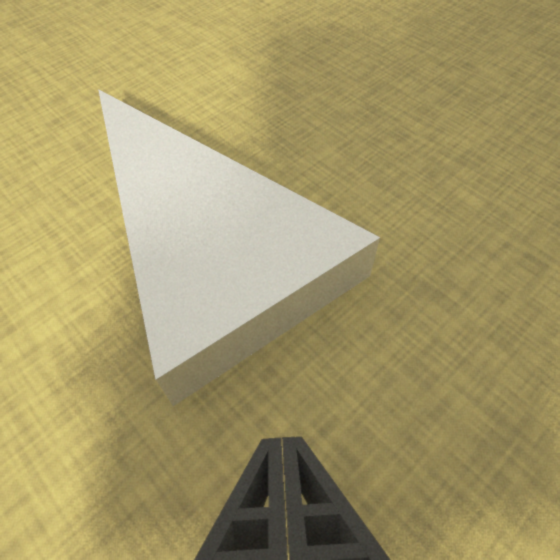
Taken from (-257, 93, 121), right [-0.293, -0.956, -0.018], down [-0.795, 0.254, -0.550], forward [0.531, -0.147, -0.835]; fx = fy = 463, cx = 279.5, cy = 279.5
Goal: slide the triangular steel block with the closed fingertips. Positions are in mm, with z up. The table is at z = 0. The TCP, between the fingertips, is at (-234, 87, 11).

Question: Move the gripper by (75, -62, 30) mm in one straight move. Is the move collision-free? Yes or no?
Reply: Yes

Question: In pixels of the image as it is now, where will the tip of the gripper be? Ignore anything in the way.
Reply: (413, 92)

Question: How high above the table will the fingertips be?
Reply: 41 mm
